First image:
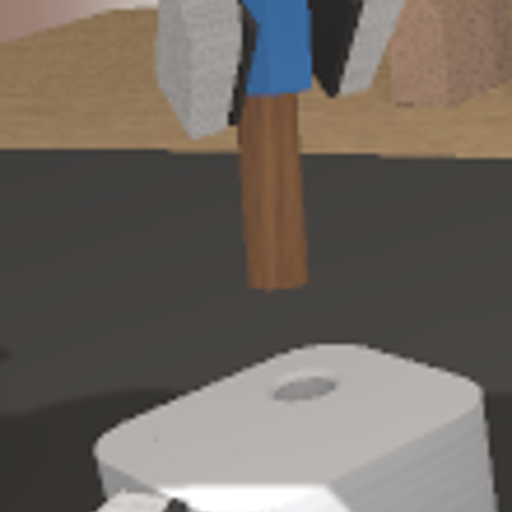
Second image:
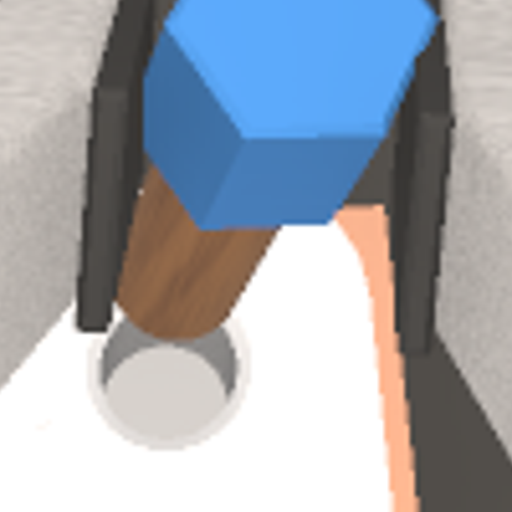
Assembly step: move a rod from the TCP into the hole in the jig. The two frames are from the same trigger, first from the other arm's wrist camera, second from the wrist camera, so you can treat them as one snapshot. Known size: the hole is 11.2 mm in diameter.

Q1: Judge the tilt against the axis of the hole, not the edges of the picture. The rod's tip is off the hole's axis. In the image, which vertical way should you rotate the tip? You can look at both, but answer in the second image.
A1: Up
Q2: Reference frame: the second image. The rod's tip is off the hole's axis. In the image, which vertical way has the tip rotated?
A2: Down
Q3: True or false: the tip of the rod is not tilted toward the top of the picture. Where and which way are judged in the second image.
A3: True
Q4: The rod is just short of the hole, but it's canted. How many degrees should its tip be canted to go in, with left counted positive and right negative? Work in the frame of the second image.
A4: -7.2°
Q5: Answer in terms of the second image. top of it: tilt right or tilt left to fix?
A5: left
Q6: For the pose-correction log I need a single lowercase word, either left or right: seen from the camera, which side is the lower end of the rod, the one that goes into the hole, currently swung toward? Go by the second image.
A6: left
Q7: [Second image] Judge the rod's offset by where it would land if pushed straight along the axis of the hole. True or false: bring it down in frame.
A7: True
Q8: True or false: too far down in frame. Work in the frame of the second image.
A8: False
